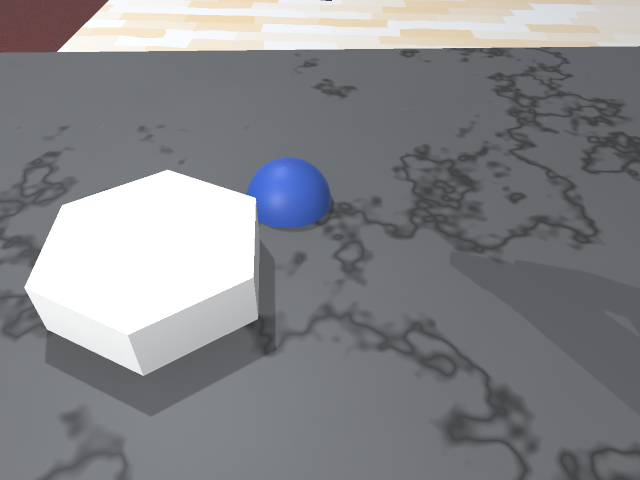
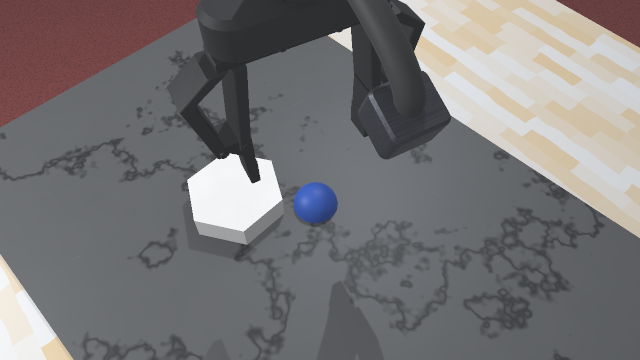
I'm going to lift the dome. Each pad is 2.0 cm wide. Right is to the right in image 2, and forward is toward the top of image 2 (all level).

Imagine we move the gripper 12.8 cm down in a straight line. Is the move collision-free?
No
